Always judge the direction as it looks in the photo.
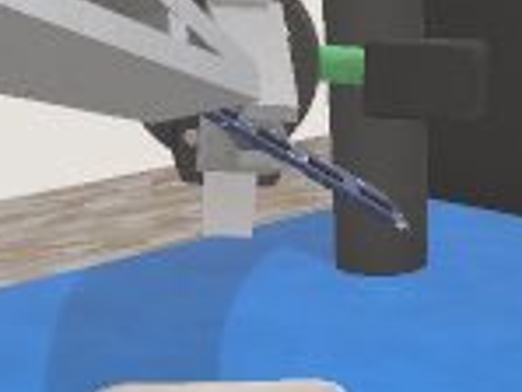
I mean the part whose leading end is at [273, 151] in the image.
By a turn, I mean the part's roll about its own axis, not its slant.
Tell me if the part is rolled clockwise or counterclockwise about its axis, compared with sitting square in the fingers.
Clockwise
